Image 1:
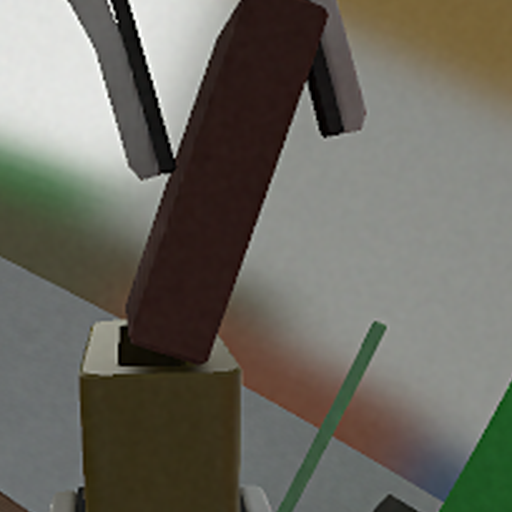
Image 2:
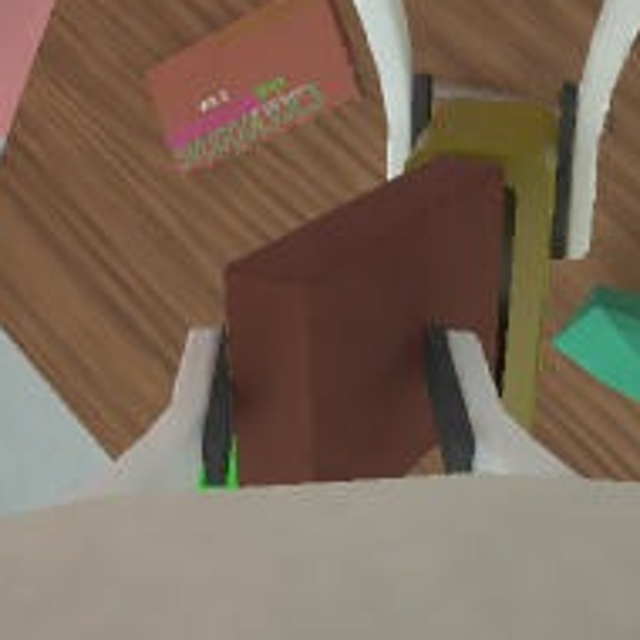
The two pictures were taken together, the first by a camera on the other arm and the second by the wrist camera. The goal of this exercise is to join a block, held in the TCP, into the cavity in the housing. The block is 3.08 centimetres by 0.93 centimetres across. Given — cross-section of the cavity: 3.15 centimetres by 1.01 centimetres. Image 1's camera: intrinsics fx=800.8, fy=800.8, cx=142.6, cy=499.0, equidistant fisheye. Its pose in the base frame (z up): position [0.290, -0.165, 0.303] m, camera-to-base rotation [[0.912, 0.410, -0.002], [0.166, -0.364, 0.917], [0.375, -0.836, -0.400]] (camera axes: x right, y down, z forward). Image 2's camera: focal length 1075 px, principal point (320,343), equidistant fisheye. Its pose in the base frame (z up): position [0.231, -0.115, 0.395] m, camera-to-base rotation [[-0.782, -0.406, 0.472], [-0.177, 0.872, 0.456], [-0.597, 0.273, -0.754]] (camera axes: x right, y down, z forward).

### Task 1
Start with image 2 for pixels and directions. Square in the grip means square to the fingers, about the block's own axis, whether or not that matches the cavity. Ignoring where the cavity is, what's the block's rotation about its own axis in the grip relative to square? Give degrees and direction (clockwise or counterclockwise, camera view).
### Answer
3° counterclockwise
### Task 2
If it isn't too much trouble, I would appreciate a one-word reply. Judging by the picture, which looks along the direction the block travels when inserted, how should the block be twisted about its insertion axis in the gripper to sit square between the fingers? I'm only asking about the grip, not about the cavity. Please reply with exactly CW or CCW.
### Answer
CW
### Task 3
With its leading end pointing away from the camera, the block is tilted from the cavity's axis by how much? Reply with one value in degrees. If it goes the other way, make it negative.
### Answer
-5
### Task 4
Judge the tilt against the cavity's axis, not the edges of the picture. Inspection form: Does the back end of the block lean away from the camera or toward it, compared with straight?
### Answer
The back end leans 5° away from the camera.
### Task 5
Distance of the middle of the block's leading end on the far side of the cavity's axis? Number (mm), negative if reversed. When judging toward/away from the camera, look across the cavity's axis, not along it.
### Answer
-4
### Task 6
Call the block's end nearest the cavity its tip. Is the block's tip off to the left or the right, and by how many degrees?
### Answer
The right, 19°
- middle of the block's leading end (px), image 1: (159,334)
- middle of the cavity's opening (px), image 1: (156,342)
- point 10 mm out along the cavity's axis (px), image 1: (154,267)
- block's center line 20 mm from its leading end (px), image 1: (210,187)
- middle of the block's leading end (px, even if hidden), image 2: (468,276)
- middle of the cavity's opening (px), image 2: (470,301)
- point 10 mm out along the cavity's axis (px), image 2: (461,333)
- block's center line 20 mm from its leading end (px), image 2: (388,335)
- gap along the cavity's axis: 2 mm
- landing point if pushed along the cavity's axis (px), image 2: (469,271)
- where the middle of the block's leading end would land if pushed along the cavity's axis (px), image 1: (159,347)
